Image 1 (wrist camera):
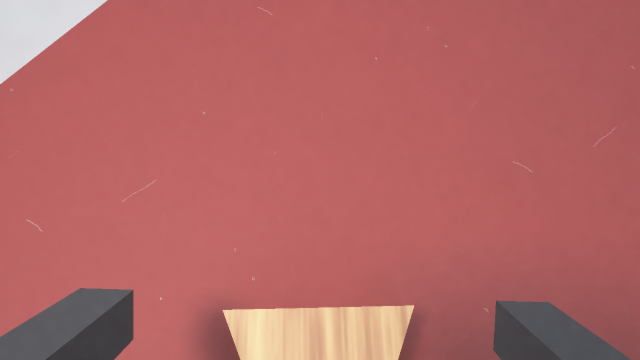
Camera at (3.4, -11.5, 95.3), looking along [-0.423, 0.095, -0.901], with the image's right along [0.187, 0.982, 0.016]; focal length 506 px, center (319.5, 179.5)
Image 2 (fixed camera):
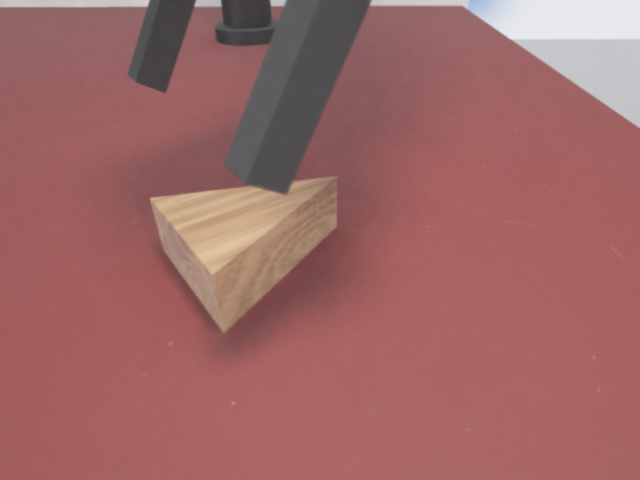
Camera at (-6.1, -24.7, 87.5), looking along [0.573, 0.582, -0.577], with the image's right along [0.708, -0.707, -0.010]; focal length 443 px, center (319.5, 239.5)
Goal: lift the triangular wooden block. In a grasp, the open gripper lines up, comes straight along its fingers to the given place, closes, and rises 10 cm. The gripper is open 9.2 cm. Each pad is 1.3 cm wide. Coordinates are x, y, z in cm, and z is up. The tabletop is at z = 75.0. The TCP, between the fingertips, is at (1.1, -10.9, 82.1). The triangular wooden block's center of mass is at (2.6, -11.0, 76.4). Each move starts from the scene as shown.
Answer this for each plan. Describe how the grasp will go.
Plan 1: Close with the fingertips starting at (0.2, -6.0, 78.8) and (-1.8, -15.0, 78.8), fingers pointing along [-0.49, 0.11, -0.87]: The fingers miss it, and close on air.
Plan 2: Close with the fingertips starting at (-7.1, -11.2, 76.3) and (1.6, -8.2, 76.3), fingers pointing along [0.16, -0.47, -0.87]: A finger hits the triangular wooden block on the way in.
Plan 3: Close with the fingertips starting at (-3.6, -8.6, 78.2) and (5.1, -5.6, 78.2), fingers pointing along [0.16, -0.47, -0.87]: The fingers miss it, and close on air.
